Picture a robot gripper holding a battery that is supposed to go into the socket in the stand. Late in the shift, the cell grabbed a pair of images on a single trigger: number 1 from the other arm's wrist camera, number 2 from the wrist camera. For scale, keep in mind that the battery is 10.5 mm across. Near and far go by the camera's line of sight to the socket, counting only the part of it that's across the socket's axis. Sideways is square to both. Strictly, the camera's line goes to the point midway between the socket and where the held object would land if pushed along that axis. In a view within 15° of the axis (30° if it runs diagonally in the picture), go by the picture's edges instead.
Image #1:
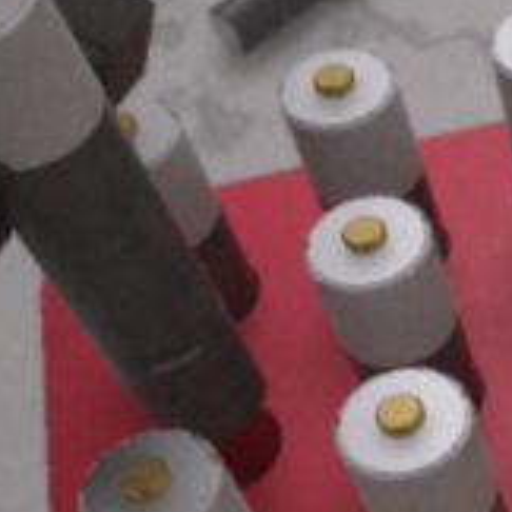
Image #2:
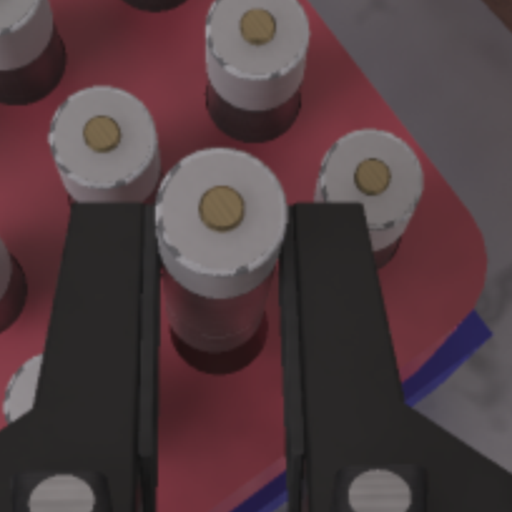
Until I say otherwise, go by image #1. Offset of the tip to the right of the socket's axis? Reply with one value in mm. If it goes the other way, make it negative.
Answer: 1.0
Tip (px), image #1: (208, 400)
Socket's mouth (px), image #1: (223, 447)
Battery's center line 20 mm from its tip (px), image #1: (113, 249)
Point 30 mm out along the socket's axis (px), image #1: (88, 222)
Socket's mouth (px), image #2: (218, 326)
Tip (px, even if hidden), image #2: (214, 304)
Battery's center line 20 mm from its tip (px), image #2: (217, 269)
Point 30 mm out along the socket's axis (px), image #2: (218, 271)
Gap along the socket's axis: 7.2 mm
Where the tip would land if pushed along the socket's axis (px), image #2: (215, 316)
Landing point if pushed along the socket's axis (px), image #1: (236, 446)
